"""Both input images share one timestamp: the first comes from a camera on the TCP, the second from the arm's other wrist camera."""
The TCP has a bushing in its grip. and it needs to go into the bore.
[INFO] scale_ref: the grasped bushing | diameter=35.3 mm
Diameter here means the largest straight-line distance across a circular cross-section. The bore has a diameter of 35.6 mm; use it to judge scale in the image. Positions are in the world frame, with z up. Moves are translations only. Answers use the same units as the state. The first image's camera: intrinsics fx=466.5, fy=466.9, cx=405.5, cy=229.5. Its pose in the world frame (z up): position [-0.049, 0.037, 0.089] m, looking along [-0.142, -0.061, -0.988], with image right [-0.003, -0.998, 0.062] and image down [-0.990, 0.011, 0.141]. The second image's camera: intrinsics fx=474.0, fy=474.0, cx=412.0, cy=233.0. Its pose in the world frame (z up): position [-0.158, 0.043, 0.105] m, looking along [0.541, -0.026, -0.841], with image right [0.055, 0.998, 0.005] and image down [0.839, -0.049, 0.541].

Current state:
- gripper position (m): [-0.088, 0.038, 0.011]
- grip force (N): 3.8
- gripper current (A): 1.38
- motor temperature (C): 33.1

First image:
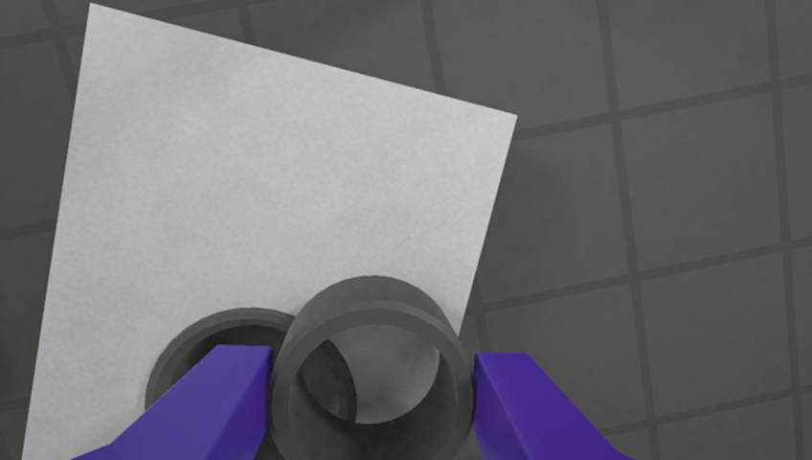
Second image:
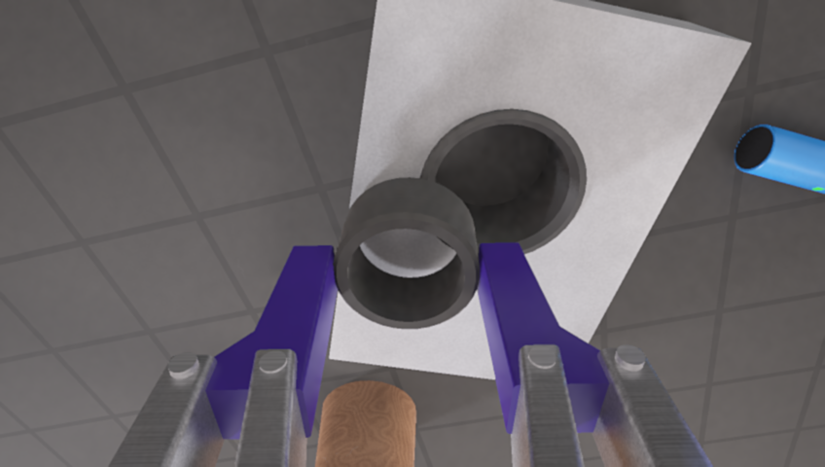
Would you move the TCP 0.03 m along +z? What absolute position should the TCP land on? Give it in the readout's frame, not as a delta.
[-0.088, 0.038, 0.041]
